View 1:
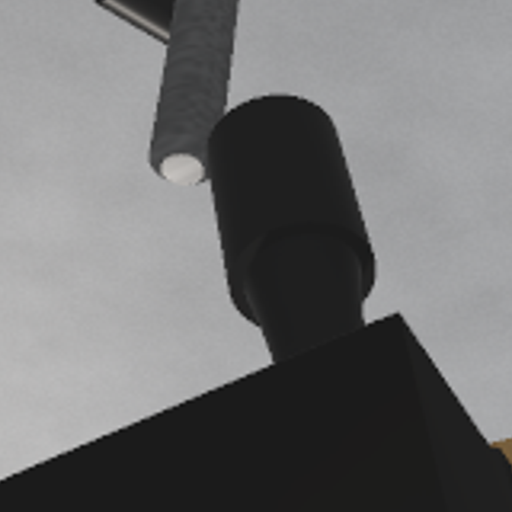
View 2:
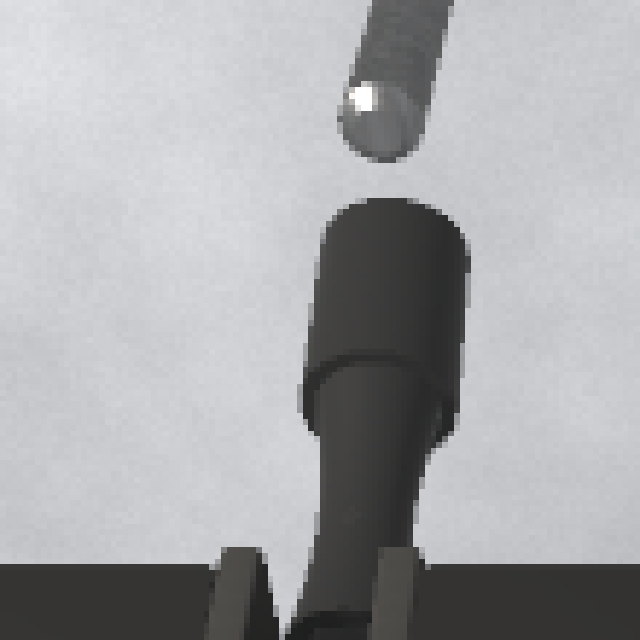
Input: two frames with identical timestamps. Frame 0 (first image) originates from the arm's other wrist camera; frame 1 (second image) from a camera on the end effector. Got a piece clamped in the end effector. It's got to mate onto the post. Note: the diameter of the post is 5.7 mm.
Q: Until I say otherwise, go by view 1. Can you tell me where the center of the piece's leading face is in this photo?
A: (271, 146)
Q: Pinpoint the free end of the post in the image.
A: (182, 169)
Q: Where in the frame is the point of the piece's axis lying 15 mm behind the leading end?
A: (303, 281)
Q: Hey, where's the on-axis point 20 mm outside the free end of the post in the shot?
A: (151, 376)
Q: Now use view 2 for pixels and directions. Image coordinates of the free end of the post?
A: (379, 130)
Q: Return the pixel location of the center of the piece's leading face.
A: (396, 252)
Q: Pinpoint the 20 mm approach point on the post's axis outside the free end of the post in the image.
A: (340, 279)
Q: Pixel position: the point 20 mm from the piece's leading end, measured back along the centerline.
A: (372, 468)
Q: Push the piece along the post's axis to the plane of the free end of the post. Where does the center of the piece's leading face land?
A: (398, 243)
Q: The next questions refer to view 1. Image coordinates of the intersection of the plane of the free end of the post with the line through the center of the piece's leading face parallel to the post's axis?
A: (272, 135)
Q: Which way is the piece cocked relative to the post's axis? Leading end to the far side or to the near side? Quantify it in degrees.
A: 8° to the far side
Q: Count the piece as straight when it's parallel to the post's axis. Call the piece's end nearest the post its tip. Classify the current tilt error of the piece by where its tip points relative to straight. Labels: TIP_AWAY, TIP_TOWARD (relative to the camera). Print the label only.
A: TIP_AWAY
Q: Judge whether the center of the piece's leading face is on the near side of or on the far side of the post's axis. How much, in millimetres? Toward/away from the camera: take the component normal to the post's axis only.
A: 5 mm to the near side
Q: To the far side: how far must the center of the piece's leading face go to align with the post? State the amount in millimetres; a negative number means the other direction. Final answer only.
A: 5
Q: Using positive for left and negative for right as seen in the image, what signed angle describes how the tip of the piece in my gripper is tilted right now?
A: 11°
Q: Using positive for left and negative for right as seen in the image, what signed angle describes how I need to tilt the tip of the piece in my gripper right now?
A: -11°
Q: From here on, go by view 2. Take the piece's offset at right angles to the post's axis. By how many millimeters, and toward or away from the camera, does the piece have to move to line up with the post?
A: 8 mm toward the camera.
